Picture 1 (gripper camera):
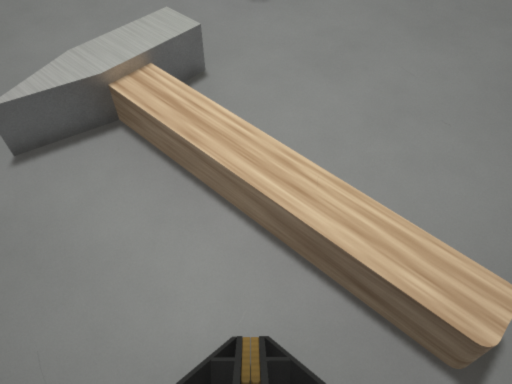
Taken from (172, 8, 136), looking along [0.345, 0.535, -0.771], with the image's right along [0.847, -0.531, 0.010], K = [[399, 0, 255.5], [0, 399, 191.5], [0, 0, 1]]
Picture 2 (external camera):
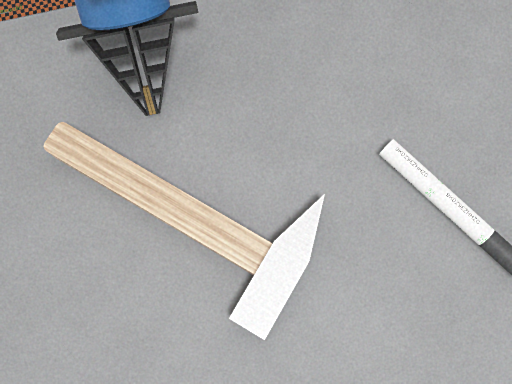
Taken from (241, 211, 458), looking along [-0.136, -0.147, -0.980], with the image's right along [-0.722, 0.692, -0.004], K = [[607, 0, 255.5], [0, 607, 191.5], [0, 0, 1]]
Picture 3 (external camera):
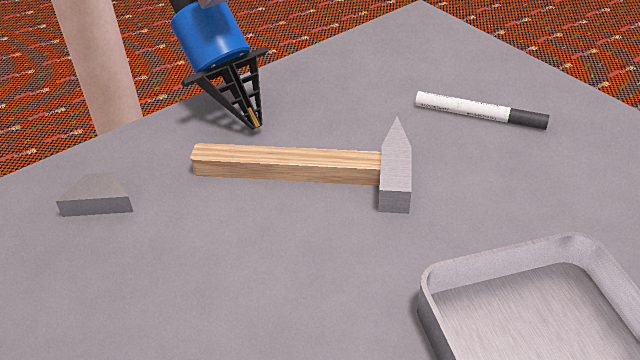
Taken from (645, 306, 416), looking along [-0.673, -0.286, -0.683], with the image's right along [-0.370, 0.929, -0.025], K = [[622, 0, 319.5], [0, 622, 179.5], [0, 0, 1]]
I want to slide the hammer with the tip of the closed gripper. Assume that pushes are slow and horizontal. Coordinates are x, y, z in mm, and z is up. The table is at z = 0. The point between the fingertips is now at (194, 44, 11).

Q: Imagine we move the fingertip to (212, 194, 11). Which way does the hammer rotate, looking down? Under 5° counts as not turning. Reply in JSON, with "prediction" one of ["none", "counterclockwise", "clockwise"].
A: {"prediction": "counterclockwise"}

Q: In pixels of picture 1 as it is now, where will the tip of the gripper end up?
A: (130, 79)
